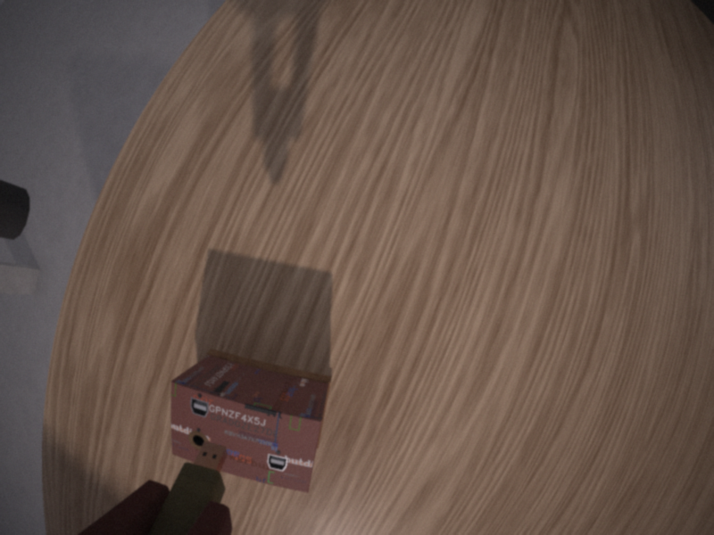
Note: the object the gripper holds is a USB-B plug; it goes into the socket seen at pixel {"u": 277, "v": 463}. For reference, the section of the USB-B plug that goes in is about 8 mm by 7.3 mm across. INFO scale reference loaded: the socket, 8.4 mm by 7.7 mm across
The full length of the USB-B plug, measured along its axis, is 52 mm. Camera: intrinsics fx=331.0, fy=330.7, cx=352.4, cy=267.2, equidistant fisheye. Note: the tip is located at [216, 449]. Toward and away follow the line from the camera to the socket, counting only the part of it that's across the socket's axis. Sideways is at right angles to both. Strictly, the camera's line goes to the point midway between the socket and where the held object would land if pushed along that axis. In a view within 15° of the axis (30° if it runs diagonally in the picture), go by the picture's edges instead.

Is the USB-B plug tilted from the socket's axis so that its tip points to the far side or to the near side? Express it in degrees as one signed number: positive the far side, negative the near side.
-16
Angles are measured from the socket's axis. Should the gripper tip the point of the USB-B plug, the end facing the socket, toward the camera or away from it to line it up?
Away from it
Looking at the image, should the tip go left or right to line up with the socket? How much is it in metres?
right, 0.024 m
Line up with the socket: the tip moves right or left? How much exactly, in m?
right, 0.024 m
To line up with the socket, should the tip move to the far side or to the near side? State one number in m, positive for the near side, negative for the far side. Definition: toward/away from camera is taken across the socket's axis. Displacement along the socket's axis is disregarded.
-0.022
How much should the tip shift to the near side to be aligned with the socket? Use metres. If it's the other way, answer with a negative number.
-0.022
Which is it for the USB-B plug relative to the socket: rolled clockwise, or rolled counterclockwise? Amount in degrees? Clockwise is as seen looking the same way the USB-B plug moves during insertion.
counterclockwise, 5 degrees
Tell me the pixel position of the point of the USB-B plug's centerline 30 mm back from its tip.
[186, 519]
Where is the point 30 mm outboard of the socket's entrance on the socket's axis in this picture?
[262, 502]
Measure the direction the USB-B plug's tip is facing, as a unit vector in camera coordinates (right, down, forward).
[0.04, -0.33, 0.94]
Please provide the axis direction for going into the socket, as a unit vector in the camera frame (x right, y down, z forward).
[0.00, -0.03, 1.00]
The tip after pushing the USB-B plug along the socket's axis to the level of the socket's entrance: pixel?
[247, 405]
